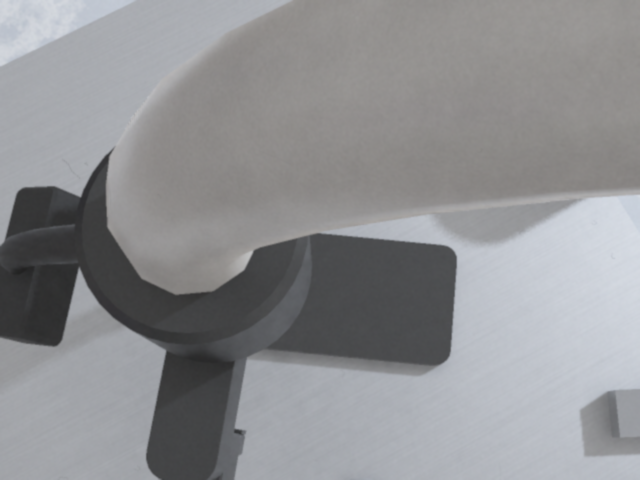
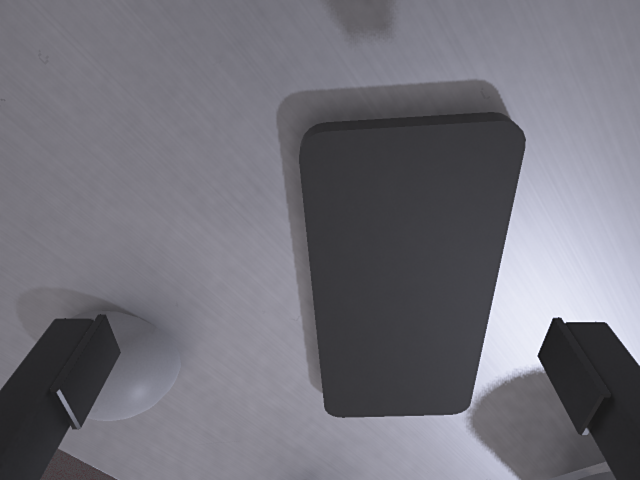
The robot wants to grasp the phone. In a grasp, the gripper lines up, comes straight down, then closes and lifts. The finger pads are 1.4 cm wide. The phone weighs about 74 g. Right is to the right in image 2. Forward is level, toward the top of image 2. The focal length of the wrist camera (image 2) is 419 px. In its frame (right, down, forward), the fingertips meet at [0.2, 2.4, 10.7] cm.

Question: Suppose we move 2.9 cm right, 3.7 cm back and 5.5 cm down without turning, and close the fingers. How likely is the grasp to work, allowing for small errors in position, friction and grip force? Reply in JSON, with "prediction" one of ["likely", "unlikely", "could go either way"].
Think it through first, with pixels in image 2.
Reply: Open fingertips: [263, 298] and [529, 300]
Their height above the table: 0.3 cm
Way in: clear.
The fingers overlap it by 0.6 cm from their tips.
Width at the pads: 7.1 cm
Once gripped, the pads press on it head-on.
Weight: about 74 g
Center of mass: [400, 299], 0.2 cm horizontally from the middle of where it's gripped
The pads can hold that.
Answer: {"prediction": "likely"}

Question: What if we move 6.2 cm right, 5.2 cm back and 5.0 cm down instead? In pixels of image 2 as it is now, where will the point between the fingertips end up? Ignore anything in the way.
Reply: [473, 335]

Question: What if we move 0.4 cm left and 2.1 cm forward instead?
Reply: [308, 269]

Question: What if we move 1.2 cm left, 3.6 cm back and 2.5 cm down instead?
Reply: [292, 354]

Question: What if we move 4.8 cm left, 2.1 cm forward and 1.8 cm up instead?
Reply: [82, 323]

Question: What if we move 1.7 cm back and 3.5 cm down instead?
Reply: [327, 294]
